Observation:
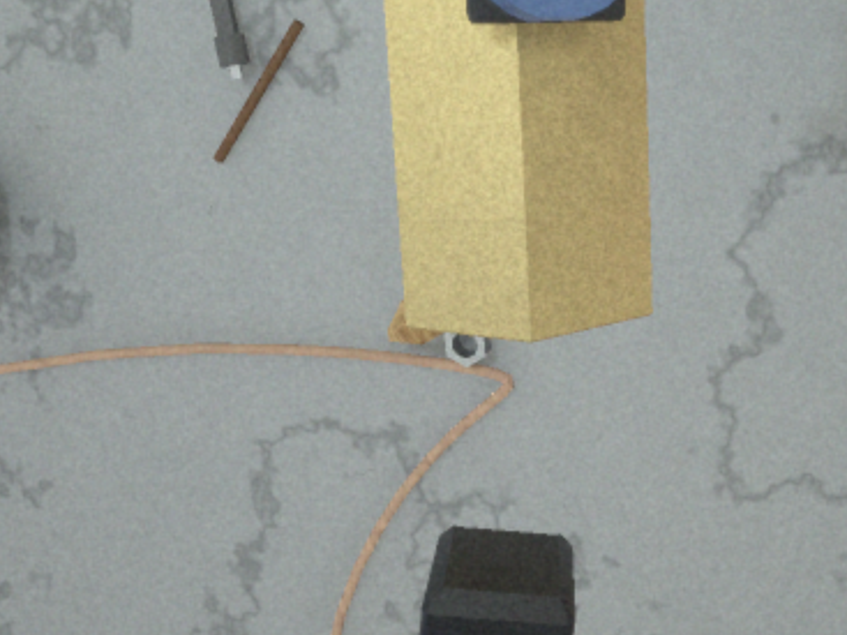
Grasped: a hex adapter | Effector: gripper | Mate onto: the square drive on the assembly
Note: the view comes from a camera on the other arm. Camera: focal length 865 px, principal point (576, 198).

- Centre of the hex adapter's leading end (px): (529, 303)
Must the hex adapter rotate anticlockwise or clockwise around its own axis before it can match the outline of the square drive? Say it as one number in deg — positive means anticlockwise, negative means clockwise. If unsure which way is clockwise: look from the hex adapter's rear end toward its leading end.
-2
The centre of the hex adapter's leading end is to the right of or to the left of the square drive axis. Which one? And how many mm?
0.0 mm
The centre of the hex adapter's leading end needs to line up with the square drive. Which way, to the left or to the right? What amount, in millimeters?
0.0 mm
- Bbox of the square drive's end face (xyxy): [436, 523, 564, 600]
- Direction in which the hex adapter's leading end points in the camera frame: [0.04, 0.99, 0.14]
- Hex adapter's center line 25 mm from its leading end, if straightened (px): (553, 70)
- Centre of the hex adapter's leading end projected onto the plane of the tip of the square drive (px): (514, 461)
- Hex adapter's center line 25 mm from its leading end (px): (519, 68)
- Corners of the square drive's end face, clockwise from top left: (451, 523), (563, 533), (564, 600), (436, 590)
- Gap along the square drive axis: 18.0 mm
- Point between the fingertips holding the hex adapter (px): (515, 31)
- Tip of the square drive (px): (504, 559)
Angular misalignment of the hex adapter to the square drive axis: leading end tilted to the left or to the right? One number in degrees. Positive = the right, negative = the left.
8
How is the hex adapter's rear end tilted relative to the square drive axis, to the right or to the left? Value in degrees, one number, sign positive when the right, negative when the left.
-8
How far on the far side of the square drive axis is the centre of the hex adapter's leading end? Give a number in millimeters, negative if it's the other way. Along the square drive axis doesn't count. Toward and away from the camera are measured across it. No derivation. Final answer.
19.5
